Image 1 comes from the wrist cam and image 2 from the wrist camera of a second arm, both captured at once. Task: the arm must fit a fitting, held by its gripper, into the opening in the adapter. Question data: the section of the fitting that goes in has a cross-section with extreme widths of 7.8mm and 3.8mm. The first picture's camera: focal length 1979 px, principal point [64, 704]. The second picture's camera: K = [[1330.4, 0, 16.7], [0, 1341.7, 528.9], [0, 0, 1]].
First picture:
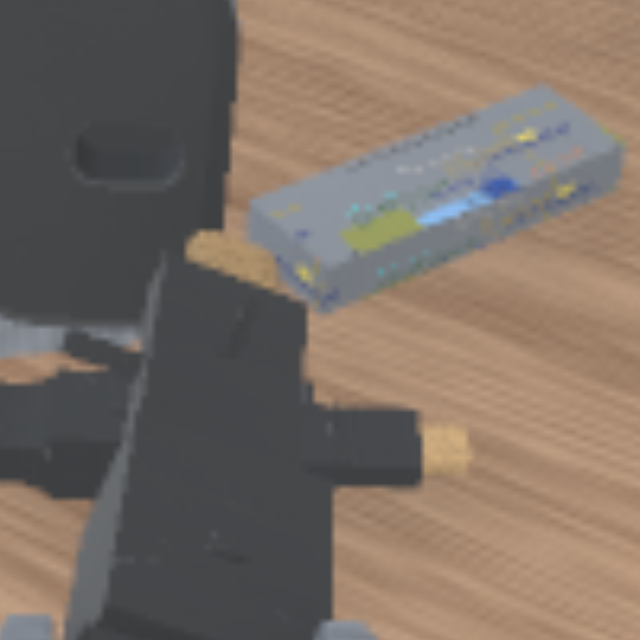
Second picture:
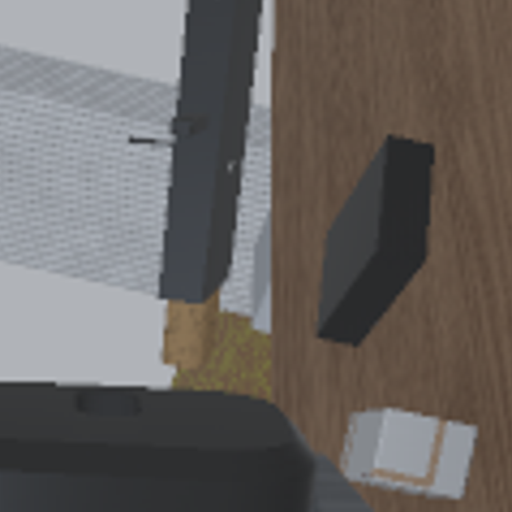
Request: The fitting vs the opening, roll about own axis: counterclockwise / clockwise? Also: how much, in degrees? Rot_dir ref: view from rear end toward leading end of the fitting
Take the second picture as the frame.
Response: clockwise, 17°
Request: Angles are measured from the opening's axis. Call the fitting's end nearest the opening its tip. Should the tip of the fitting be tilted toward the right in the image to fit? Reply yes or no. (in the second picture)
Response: yes
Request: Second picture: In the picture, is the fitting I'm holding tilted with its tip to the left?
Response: Yes
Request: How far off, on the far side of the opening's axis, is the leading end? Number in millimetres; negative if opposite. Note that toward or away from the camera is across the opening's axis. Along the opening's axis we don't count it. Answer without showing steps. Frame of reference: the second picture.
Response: 9.6
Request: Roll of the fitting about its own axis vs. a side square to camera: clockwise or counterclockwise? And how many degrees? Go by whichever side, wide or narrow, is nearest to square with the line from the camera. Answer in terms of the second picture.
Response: clockwise, 12°
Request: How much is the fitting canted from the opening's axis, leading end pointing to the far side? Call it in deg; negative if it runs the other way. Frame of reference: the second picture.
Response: 4
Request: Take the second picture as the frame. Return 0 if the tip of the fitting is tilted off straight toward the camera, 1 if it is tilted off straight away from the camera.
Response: 1
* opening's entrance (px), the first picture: [126, 155]
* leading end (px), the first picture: [232, 258]
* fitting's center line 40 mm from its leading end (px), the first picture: [201, 542]
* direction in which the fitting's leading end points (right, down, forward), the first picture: [0.12, -0.65, 0.75]
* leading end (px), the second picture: [187, 357]
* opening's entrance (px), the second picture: [107, 402]
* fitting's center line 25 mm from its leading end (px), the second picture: [219, 70]
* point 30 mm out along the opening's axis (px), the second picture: [130, 30]
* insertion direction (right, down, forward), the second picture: [-0.04, 0.94, 0.33]
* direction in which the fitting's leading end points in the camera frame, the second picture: [-0.06, 0.92, 0.39]
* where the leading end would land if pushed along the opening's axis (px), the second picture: [185, 382]
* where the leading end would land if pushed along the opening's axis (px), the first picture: [231, 245]
